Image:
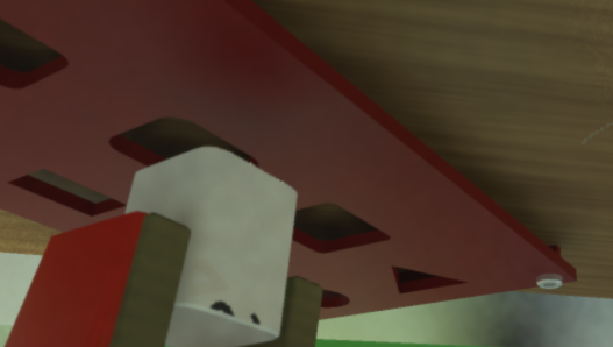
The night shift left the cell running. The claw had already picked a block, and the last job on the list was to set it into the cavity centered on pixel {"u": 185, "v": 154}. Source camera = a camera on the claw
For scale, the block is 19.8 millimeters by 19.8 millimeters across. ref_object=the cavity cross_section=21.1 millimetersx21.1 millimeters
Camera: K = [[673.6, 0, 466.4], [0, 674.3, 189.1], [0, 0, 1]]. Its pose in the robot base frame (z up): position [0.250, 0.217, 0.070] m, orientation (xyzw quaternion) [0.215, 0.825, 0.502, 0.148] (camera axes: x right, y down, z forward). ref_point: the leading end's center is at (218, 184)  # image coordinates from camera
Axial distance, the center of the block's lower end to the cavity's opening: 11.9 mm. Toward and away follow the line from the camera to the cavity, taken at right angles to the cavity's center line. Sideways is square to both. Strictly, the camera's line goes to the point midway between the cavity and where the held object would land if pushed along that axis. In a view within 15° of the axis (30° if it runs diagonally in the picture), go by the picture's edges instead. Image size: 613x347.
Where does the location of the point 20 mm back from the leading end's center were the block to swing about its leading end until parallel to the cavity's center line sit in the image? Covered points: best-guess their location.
(192, 304)

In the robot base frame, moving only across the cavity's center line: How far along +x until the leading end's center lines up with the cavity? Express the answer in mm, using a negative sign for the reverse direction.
16.6

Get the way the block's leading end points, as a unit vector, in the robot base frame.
[0.04, 0.00, -1.00]

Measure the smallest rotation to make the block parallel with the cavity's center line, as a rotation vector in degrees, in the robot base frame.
[0, 2, 0]

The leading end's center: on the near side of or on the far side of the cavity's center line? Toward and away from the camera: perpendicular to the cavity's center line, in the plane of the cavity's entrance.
Near side

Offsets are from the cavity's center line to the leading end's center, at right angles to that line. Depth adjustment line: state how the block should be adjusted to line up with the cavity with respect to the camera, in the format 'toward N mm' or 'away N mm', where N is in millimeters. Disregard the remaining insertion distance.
away 15.8 mm

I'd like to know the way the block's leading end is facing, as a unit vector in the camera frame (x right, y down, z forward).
[0.00, -0.88, 0.47]

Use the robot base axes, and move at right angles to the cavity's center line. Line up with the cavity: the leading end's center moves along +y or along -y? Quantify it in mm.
+y, 3.9 mm

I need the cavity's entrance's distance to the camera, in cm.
13.5 cm

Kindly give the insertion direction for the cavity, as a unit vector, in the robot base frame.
[0.00, 0.00, -1.00]

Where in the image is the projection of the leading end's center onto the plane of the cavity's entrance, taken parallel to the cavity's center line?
(232, 122)

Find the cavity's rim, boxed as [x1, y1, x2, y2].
[98, 111, 268, 189]

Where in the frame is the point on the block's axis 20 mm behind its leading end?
(196, 303)

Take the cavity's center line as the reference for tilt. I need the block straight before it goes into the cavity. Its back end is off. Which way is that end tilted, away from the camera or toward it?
Toward the camera.

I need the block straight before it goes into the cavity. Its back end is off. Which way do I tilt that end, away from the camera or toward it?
Away from the camera.

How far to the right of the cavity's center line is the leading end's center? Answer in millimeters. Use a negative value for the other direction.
6.3

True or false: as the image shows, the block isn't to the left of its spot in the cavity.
True

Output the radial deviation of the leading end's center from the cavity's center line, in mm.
17.0 mm
